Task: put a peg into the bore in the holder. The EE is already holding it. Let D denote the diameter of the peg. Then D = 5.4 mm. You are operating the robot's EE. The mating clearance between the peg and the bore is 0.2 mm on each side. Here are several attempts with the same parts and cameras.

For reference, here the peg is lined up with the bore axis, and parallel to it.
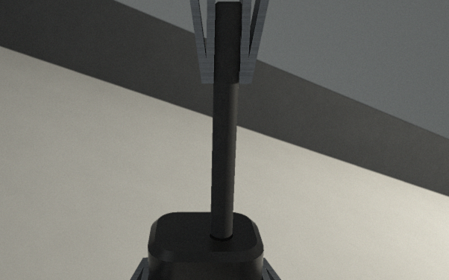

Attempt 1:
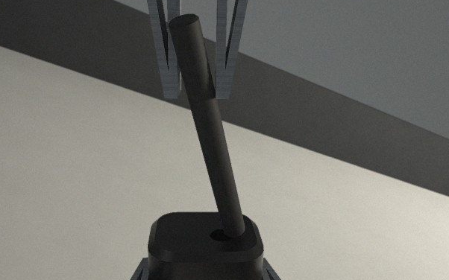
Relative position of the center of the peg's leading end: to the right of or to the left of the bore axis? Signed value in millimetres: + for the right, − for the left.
3.2

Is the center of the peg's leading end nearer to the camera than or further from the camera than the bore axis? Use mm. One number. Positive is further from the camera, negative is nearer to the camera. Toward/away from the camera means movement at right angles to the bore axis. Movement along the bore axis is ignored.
1.1

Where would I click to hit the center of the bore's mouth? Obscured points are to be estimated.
(221, 235)

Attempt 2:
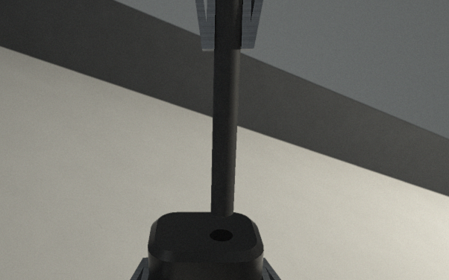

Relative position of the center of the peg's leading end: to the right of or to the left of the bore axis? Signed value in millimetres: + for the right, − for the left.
0.0

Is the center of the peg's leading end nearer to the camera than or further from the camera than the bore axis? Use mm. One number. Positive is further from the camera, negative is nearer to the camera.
-1.4

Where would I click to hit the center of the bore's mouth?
(221, 235)

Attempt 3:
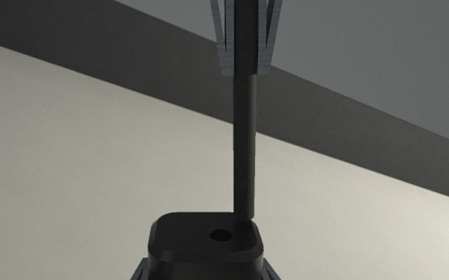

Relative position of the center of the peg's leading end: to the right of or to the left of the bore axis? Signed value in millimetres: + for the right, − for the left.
5.5

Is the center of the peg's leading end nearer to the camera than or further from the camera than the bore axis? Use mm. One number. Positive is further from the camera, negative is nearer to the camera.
8.0

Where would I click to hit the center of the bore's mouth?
(221, 235)

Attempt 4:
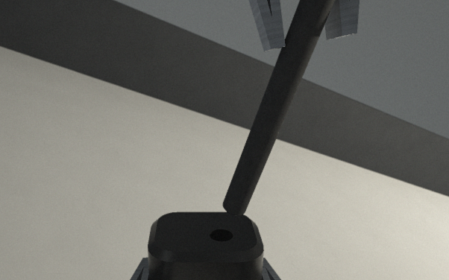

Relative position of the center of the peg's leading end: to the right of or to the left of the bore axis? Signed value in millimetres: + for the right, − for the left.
2.6

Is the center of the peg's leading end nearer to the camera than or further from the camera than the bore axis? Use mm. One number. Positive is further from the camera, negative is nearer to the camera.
-5.3

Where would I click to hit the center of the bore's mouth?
(221, 235)

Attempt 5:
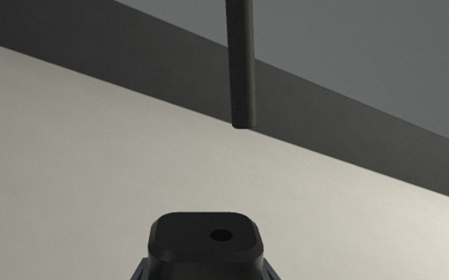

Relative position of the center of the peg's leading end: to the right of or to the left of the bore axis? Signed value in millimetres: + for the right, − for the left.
4.3

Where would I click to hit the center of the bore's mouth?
(221, 235)

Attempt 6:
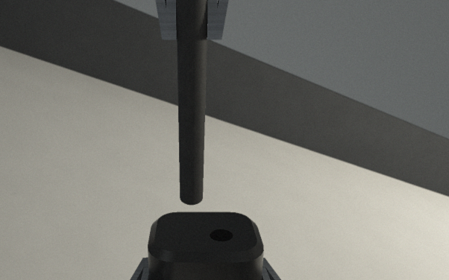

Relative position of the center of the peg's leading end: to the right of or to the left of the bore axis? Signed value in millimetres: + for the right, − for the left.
-7.3

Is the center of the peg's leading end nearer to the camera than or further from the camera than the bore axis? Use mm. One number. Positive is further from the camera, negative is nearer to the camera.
-1.6

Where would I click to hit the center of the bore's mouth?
(221, 235)
